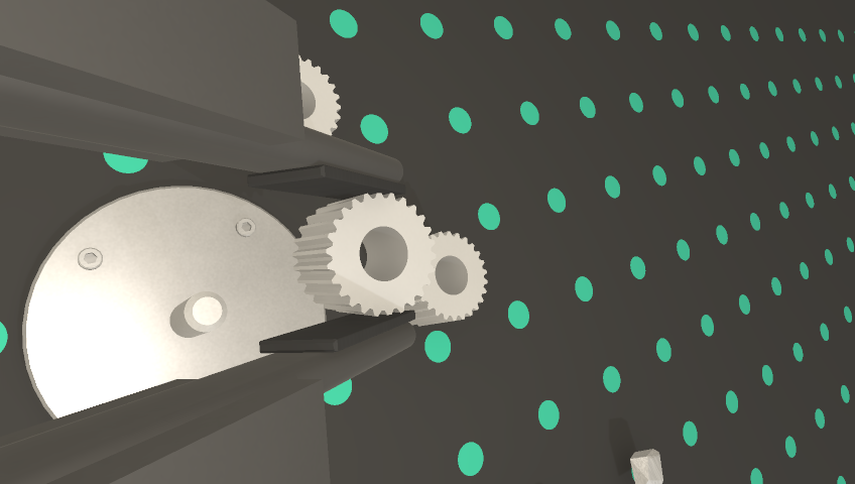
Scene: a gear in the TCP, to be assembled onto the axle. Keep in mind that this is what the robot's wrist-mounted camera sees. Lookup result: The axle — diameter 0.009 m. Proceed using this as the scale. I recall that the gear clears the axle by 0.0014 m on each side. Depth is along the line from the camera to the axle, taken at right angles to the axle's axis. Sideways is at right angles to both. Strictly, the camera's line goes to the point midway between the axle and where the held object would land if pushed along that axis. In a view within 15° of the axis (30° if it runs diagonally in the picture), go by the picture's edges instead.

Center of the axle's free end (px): (207, 310)
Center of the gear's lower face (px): (345, 256)
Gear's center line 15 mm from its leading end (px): (374, 254)
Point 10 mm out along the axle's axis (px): (217, 305)
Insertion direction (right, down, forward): [-0.54, 0.20, 0.82]
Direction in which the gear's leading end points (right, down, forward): [-0.55, 0.05, 0.83]
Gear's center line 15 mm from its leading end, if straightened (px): (373, 244)
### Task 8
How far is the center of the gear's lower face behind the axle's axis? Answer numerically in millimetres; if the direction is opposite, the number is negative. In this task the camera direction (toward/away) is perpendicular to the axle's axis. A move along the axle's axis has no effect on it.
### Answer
33.1
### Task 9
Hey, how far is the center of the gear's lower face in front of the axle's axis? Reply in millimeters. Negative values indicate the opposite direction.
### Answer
-33.1
